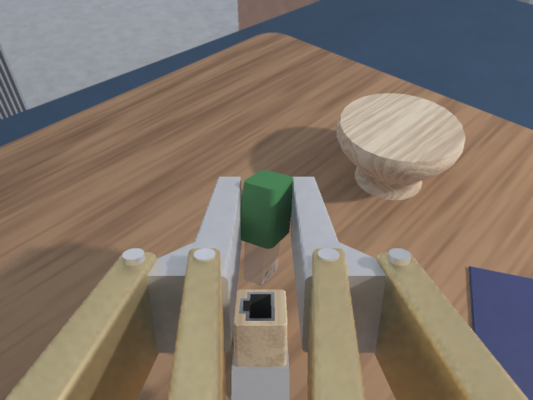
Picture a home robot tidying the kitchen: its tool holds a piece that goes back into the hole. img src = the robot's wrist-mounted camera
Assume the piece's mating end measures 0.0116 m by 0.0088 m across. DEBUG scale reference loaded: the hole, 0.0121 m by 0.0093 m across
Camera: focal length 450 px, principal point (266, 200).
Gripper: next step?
Swing the piece's tail end 5° to the left and 3° nearer to the camera, pivoting on its tip. Roll it 27° anticlockwise, as seen from its tail end. Move the piece 6.8 mm nearer to the camera. Then guide it straight in.
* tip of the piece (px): (260, 275)
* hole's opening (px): (260, 305)
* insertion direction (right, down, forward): [0.00, 0.89, 0.45]
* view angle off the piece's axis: 57°
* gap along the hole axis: 7.4 mm
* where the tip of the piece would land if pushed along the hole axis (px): (260, 292)
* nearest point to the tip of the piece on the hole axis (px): (260, 287)
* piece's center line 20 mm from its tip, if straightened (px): (260, 223)
